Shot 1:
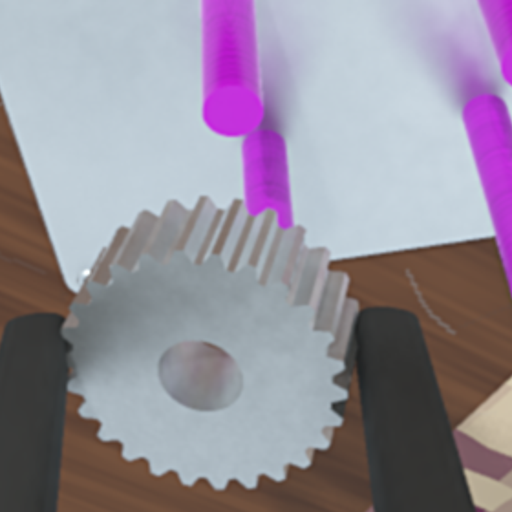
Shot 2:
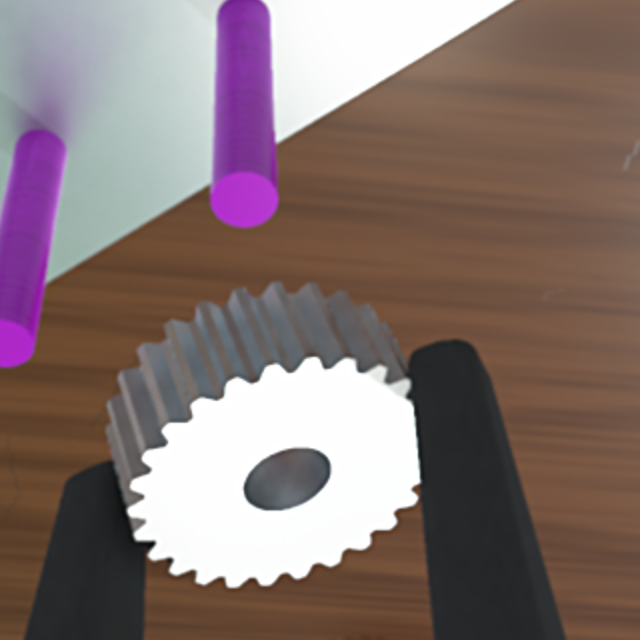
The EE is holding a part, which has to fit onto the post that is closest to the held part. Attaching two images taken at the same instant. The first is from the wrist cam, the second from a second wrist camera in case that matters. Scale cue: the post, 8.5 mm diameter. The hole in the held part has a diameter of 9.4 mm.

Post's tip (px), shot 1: [232, 111]
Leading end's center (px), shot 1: [223, 316]
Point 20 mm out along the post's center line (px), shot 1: [236, 201]
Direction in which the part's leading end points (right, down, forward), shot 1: [0.21, -0.51, 0.83]
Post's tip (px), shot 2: [244, 199]
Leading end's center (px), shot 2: [255, 400]
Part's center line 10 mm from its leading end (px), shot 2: [283, 469]
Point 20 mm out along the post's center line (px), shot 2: [244, 299]
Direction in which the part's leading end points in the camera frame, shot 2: [-0.29, -0.64, 0.71]
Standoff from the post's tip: 39 mm
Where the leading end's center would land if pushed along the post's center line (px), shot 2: [253, 185]
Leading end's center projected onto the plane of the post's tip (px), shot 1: [217, 121]

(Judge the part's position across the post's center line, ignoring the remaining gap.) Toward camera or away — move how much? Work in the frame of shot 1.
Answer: 1 mm toward the camera.

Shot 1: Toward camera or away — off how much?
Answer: 1 mm away from the camera.

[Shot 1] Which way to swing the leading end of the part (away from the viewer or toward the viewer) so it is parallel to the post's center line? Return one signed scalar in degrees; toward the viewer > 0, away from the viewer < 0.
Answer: +8

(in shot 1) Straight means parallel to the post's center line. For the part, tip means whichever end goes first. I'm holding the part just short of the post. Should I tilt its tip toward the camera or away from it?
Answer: Toward the camera.

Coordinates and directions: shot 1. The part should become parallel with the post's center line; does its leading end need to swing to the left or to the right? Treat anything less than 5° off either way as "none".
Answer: Left

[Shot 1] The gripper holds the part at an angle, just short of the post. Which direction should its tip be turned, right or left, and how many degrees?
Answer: Left, 13 degrees
